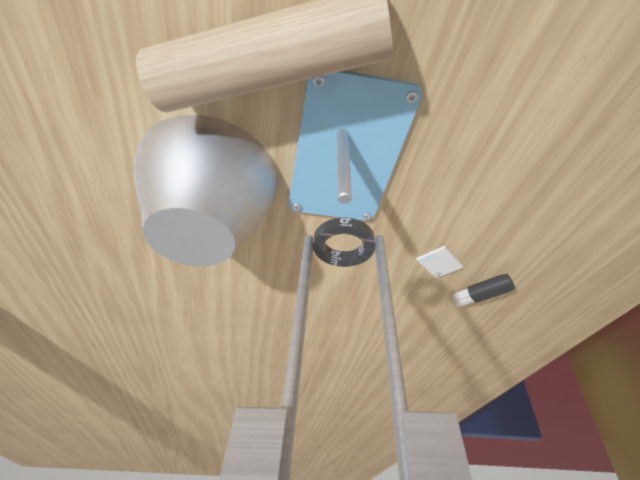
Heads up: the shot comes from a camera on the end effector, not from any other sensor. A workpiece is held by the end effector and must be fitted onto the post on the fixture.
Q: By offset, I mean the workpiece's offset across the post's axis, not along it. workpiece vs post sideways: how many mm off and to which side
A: 1 mm, left
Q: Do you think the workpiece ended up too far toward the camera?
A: No
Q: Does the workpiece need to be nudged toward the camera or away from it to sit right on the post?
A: Toward it
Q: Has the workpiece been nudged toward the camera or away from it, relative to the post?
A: Away from it
